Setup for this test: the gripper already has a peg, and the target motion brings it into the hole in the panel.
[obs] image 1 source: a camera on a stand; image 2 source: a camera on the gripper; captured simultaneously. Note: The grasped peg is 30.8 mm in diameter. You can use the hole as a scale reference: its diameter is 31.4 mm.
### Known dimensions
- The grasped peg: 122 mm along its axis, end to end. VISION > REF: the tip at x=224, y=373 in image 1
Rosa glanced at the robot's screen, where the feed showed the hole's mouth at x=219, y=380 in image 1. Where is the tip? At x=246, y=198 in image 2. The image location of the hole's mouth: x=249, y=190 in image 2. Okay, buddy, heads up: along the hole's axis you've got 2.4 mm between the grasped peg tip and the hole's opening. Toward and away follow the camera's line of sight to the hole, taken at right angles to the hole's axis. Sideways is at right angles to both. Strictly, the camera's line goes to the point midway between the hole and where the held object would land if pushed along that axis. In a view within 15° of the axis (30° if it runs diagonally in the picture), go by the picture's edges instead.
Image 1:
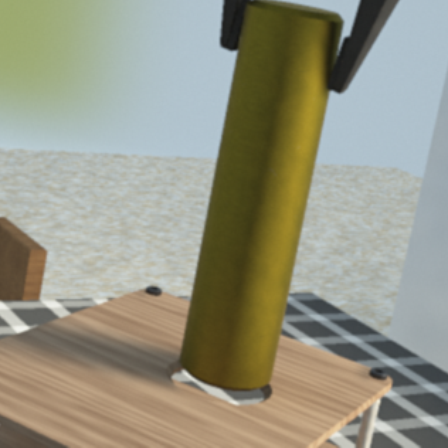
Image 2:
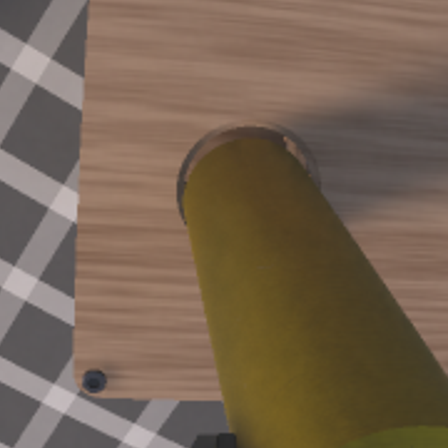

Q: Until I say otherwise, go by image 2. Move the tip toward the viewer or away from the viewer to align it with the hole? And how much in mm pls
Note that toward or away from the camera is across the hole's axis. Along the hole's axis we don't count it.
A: Toward, 0.7 mm
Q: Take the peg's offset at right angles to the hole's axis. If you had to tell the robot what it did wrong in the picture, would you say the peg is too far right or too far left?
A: I'd say it's too far left.
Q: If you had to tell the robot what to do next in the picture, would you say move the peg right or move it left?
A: I'd say move it right.
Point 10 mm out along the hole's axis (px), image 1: x=224, y=351
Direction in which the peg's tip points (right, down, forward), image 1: [-0.17, 0.97, 0.17]
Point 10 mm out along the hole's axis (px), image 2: x=255, y=204
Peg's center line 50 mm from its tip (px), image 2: x=283, y=284
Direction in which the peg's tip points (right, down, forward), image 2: [-0.14, -0.32, 0.94]
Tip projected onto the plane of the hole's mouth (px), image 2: x=245, y=194
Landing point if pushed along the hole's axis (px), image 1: x=222, y=380
